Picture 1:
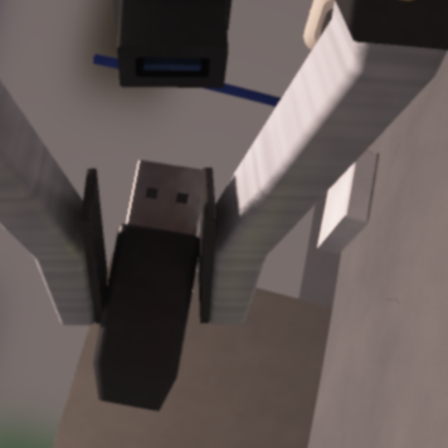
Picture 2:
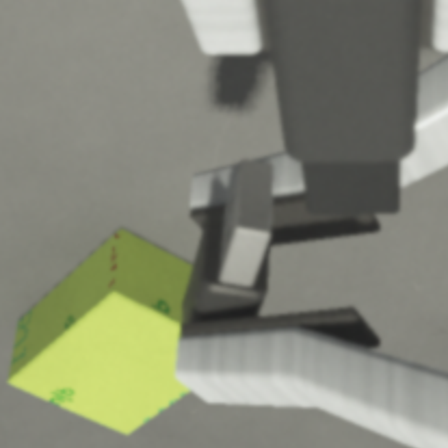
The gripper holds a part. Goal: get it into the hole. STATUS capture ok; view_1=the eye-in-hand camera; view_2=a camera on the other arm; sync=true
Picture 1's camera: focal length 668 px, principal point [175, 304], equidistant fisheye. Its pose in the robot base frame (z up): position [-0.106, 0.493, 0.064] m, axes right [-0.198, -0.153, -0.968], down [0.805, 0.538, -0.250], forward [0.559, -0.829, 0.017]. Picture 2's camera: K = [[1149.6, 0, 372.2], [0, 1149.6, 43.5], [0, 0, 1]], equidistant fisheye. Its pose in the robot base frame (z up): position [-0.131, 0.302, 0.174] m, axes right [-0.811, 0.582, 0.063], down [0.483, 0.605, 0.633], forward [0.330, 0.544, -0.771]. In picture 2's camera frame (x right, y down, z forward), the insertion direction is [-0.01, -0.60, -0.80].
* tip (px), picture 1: [173, 167]
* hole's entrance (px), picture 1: [172, 67]
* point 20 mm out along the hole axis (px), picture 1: [172, 164]
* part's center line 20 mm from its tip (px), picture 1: [152, 279]
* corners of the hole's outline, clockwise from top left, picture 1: [134, 57], [210, 58], [208, 77], [135, 77]
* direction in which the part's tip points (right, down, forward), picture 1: [0.17, -0.98, 0.08]
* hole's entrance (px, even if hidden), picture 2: [353, 146]
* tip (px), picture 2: [255, 195]
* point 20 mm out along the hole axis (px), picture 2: [357, 224]
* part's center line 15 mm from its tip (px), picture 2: [233, 261]
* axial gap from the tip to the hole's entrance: 12.2 mm
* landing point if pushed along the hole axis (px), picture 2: [245, 145]
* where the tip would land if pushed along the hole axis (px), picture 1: [172, 113]

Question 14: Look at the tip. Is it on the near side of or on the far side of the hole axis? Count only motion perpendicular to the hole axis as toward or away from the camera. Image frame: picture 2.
far side

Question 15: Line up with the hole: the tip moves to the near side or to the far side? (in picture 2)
near side

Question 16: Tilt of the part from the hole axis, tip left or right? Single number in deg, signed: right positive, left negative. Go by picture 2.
18

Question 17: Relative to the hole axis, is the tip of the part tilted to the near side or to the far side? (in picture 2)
far side

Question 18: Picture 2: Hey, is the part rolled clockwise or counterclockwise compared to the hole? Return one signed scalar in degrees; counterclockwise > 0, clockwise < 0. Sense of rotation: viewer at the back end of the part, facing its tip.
1

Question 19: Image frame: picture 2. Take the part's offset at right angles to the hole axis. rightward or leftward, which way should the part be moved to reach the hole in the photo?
rightward

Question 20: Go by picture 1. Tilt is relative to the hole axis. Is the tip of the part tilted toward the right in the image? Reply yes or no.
yes

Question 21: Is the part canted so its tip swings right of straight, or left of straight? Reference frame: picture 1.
Right
